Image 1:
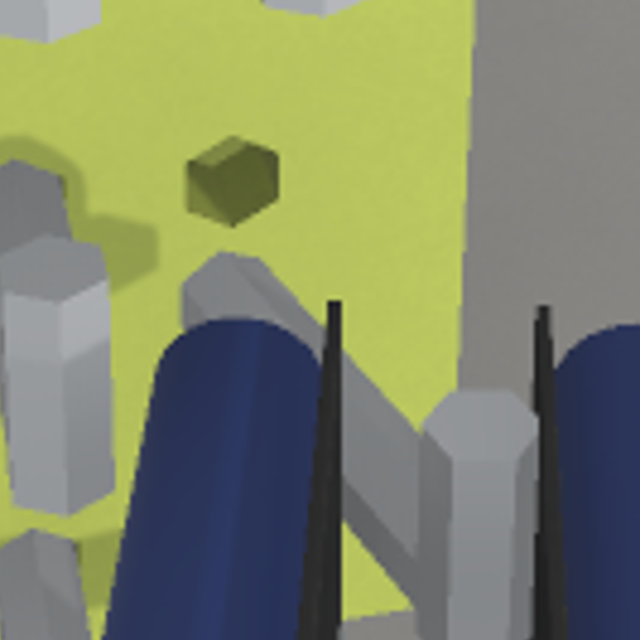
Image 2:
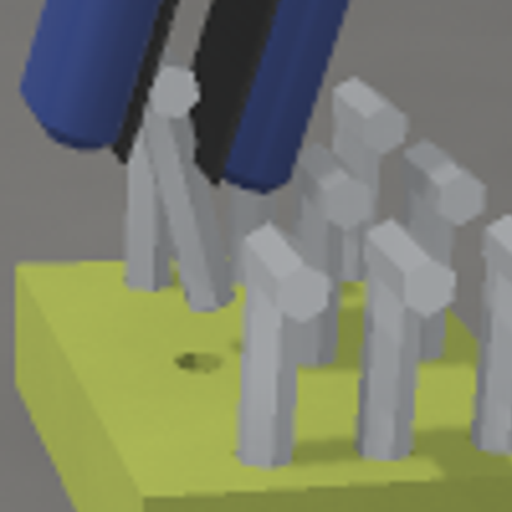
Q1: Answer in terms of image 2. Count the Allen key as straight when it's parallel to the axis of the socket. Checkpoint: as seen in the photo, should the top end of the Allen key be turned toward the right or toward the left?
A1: right
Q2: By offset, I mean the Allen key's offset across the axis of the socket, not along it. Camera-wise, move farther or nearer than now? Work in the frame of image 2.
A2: Nearer
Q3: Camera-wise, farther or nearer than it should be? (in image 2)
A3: Farther
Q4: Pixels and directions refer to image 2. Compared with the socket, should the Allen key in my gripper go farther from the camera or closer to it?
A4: It should go closer to the camera.
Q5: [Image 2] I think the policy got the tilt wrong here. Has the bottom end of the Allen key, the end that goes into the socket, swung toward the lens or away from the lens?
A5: away
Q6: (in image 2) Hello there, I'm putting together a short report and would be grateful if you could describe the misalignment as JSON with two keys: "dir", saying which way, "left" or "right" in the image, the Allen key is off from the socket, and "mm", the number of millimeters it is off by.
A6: {"dir": "right", "mm": 1.0}
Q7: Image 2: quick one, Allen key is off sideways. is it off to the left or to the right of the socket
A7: to the right
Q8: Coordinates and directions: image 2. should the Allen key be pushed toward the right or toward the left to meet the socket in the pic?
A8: toward the left
